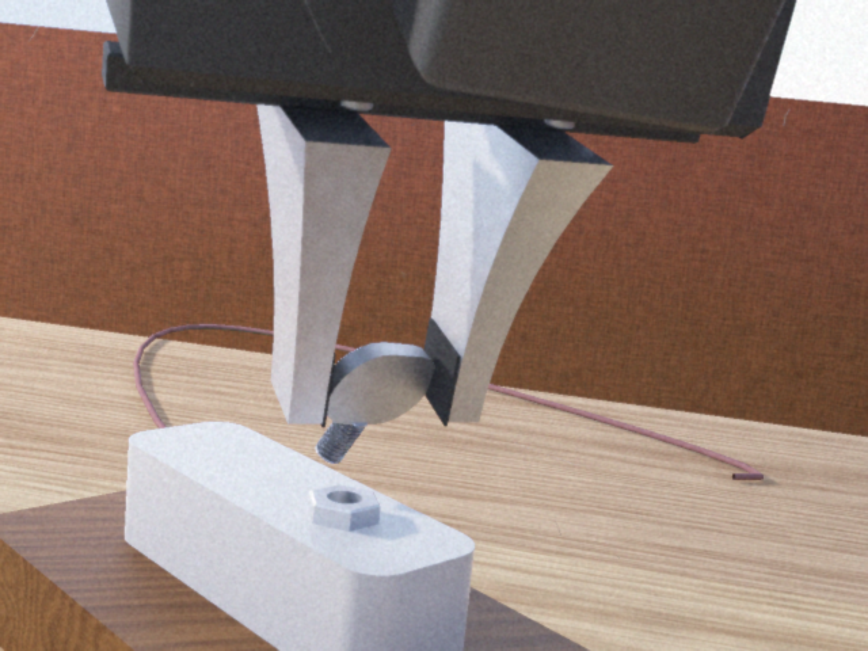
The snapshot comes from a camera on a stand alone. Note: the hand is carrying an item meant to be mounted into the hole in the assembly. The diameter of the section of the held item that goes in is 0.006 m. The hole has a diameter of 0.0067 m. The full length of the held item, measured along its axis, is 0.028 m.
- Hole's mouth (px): (344,497)
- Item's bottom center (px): (327,453)
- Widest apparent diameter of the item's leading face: 30 px
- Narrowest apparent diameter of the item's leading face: 15 px
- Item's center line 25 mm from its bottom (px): (395,359)
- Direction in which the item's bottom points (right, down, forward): [-0.54, 0.75, 0.39]
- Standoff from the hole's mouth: 3.4 mm
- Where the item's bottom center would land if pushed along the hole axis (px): (326,470)
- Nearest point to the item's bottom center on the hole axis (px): (346,479)
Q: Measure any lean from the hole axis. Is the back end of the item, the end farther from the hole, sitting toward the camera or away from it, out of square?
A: Toward the camera
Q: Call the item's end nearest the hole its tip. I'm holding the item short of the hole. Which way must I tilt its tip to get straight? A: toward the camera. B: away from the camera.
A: A
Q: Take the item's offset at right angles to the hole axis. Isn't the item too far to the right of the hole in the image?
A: No
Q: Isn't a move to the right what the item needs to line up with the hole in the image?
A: Yes
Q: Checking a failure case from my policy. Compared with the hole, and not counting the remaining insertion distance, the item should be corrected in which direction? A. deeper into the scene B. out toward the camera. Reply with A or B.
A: B
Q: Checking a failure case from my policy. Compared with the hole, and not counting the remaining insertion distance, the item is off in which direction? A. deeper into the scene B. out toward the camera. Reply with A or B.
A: A
